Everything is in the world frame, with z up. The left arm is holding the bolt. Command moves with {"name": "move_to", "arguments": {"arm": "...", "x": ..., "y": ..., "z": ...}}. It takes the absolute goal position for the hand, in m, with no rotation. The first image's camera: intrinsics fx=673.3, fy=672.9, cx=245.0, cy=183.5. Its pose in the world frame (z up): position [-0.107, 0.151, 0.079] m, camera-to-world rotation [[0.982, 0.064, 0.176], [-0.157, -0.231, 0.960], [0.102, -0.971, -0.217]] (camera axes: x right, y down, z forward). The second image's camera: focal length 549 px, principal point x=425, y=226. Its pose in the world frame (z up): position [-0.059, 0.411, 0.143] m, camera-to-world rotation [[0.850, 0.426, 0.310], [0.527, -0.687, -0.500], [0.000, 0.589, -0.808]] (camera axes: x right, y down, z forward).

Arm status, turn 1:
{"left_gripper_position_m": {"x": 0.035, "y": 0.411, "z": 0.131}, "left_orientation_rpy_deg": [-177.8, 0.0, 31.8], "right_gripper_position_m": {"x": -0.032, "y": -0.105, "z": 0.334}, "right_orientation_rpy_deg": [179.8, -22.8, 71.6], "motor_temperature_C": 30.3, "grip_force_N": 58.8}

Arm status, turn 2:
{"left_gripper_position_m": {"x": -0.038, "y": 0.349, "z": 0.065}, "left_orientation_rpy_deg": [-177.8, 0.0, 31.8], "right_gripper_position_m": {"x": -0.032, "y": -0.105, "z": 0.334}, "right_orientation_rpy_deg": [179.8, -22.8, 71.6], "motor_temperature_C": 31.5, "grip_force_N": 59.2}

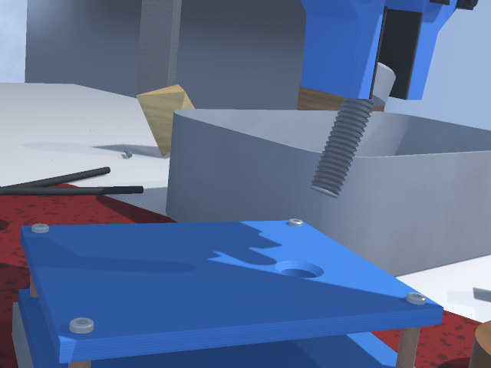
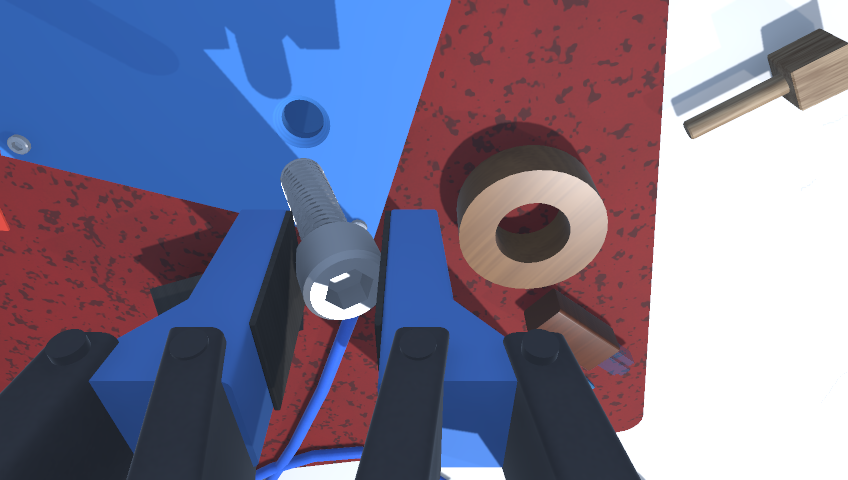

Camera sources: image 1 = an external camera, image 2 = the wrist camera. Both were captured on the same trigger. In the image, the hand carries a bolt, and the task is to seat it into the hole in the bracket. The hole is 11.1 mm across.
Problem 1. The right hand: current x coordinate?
-0.032

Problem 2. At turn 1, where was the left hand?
{"x": 0.035, "y": 0.411, "z": 0.131}

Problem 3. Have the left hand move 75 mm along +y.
{"name": "move_to", "arguments": {"arm": "left", "x": -0.038, "y": 0.424, "z": 0.065}}

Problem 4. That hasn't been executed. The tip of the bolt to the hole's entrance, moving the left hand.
{"name": "move_to", "arguments": {"arm": "left", "x": -0.043, "y": 0.348, "z": 0.041}}
